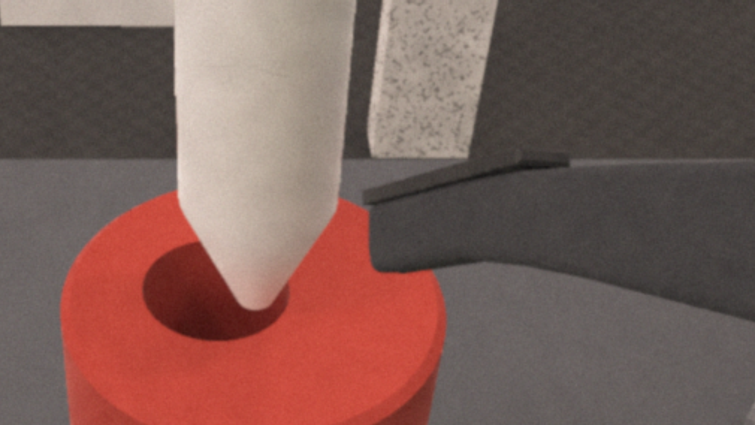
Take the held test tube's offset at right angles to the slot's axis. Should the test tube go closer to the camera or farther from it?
Farther

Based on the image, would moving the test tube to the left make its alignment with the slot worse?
No

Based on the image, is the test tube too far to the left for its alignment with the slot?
No

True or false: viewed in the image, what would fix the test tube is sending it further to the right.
False
